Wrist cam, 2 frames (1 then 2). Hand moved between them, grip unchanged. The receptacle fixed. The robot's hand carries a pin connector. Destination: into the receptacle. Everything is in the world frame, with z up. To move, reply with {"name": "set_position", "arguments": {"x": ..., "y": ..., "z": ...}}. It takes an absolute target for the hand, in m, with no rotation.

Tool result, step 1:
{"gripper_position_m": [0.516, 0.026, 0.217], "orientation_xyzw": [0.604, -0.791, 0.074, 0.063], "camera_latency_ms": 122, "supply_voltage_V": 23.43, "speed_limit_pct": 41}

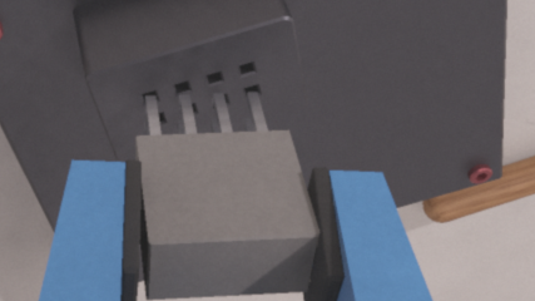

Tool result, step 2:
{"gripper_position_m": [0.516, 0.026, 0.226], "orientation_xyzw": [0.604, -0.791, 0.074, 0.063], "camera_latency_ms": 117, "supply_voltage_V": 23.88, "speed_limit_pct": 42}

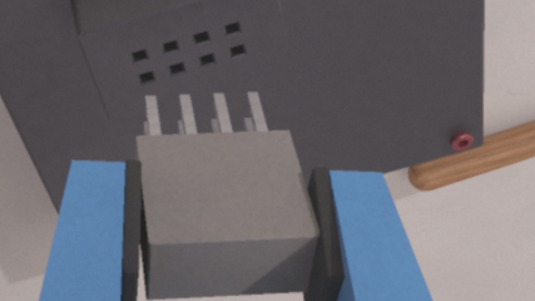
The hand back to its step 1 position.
{"name": "set_position", "arguments": {"x": 0.516, "y": 0.026, "z": 0.217}}
